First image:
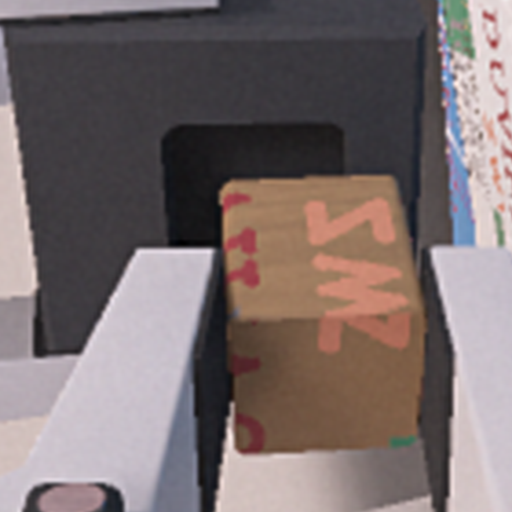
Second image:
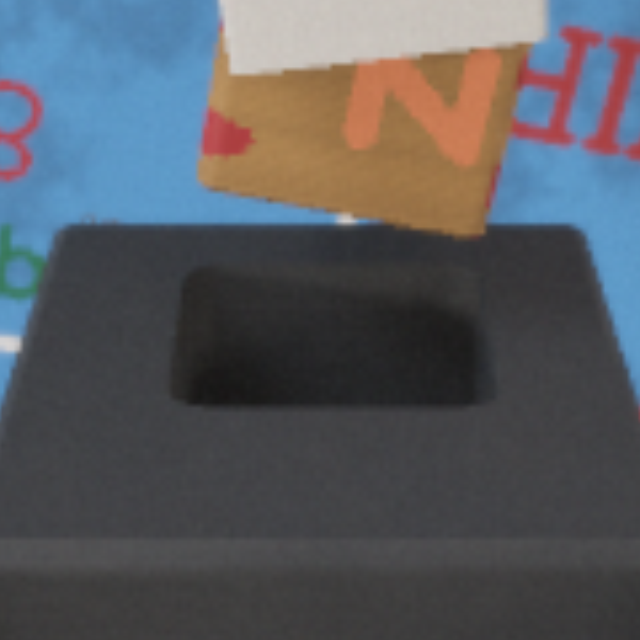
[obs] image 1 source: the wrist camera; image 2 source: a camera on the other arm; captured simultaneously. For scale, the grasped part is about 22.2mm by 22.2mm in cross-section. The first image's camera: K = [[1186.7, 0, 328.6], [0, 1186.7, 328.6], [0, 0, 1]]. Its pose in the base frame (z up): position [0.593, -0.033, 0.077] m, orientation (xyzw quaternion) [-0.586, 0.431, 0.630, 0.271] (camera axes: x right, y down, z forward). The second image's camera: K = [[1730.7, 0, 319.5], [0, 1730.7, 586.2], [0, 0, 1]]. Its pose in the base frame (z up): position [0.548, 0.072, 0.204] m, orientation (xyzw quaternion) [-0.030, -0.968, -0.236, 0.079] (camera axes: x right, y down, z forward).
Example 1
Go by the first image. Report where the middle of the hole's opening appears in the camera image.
(257, 210)
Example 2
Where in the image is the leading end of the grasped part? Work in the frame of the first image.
(310, 247)
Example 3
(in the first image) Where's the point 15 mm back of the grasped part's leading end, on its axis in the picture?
(319, 322)
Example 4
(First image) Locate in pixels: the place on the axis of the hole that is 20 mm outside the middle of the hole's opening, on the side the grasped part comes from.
(254, 278)
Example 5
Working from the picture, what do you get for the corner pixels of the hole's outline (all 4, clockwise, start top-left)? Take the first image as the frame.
(158, 124), (349, 122), (347, 289), (171, 292)
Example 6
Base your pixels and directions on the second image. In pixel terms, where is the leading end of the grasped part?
(338, 169)
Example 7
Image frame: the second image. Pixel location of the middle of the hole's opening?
(333, 330)
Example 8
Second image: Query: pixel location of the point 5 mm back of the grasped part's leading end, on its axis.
(351, 107)
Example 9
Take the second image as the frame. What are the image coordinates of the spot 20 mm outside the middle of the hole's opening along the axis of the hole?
(334, 84)
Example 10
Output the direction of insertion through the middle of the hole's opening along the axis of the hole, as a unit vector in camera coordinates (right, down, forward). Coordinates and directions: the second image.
[0.00, 0.82, 0.57]
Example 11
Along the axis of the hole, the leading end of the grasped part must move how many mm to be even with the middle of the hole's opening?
10.8 mm
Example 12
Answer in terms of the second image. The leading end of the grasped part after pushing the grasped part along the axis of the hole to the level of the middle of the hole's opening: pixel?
(338, 292)
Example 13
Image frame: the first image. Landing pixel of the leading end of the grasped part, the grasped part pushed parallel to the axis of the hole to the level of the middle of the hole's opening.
(308, 212)
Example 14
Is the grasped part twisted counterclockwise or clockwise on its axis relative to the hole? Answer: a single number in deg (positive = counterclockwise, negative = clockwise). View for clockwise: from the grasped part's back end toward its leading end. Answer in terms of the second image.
0
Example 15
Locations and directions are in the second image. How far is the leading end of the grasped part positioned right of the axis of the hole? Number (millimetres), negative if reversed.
+0.4
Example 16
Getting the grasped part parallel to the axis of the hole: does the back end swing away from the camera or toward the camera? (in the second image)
Toward
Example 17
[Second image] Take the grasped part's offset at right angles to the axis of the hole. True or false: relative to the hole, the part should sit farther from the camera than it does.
False
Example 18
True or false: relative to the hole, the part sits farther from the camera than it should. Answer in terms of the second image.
True
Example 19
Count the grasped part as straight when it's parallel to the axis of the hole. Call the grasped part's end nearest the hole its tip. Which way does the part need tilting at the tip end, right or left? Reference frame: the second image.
Right
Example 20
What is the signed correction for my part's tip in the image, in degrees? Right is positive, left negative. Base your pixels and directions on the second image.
11°
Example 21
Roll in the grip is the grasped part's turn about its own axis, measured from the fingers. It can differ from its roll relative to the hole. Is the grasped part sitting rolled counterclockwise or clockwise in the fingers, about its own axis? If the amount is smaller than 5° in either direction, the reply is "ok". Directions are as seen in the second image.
ok
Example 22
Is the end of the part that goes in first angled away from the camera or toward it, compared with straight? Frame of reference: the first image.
toward
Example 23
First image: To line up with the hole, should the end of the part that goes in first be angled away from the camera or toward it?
away
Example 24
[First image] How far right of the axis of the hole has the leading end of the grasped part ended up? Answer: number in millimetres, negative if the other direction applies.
+7.1
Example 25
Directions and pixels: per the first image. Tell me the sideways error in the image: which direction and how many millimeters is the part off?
Right, 7.1 mm
